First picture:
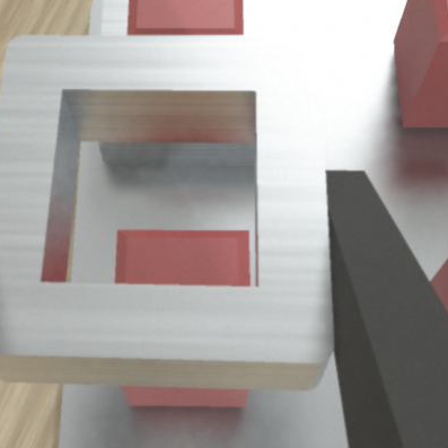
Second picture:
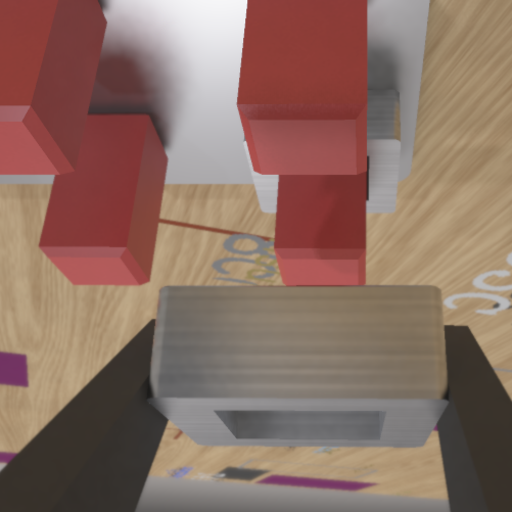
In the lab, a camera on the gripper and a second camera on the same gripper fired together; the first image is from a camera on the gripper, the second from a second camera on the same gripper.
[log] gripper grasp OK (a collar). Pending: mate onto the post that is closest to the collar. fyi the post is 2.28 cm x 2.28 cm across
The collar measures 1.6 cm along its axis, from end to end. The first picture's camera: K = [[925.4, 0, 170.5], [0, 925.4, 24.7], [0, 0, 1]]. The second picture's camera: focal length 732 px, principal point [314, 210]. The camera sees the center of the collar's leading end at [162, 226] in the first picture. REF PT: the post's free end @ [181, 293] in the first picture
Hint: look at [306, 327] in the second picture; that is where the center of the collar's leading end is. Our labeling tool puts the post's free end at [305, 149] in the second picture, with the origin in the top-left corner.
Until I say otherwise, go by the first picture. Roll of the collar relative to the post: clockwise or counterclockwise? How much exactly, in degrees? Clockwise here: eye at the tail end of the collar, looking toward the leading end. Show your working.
Across its leading end, its midline runs from [13, 224] to [315, 229]
Matched to the post, that would run from [12, 227] to [315, 226]
So it's rolled about 1° clockwise
=> 1 deg clockwise

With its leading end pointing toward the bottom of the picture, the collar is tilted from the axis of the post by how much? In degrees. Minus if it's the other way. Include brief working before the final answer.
Leading end at [162, 226]
10 mm back along its center line: [157, 199]
If it were straight, that would be at [158, 201]
The difference has a component of 1.9 px toward the top of the picture
At about 7.8 px/mm, that's 1.9 / 7.8 = 0.2 mm
Its tail end leans asin(0.2 / 10) = 1° that way, so its leading end points toward the bottom of the picture
=> 1

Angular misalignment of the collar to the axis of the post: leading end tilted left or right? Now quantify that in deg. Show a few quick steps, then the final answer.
Leading end at [162, 226]
10 mm back along its center line: [157, 199]
If it were straight, that would be at [158, 201]
The difference has a component of 1.6 px left
At about 8.13 px/mm, that's 1.6 / 8.13 = 0.2 mm
Its tail end leans asin(0.2 / 10) = 1° that way, so its leading end points right
=> 1 deg right

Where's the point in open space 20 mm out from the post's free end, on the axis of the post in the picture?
[177, 258]

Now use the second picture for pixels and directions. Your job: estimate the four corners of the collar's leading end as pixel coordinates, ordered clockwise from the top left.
[156, 284], [443, 284], [418, 360], [205, 359]

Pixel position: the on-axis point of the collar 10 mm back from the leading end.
[304, 389]

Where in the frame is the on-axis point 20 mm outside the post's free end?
[300, 246]

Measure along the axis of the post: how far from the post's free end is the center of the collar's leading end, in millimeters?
34.7 mm

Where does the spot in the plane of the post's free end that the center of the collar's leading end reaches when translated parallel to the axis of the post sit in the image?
[313, 148]

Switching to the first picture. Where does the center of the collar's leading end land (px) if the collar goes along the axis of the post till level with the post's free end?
[172, 293]

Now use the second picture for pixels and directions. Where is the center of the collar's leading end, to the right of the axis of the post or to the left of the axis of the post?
right

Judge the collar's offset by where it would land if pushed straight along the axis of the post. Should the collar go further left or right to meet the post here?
left
